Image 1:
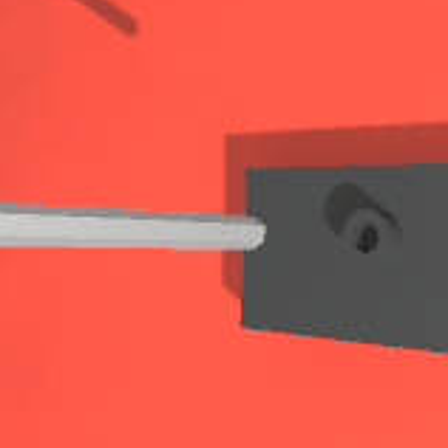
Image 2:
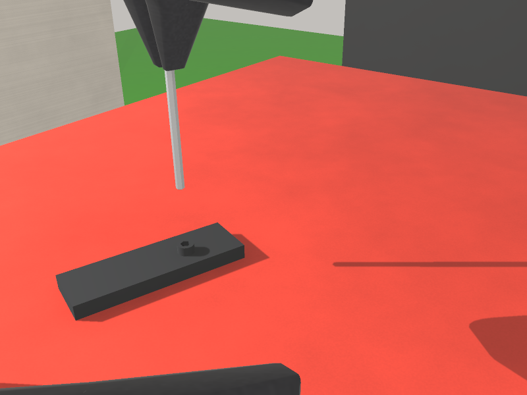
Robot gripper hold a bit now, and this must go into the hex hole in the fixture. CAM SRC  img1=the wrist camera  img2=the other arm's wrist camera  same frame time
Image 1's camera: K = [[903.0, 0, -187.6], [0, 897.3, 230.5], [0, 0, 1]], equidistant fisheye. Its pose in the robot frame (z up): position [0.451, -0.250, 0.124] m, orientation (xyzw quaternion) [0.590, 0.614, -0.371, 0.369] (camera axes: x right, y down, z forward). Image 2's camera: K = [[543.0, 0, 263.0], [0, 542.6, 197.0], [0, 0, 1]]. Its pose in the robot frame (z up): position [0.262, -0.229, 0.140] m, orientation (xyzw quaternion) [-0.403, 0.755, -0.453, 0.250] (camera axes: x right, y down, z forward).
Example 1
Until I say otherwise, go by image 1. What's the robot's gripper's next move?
It's lined up and straight, so push it straight in.
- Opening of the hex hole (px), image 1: (365, 237)
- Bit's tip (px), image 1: (254, 233)
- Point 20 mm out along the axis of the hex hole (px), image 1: (289, 235)
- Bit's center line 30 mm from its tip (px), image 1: (62, 226)
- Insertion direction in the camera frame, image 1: [0.89, 0.02, 0.45]
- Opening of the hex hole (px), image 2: (185, 243)
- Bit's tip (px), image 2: (180, 188)
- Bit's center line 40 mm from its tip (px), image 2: (171, 95)
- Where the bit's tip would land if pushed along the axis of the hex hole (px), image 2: (185, 243)
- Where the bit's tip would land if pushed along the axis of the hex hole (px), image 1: (365, 237)
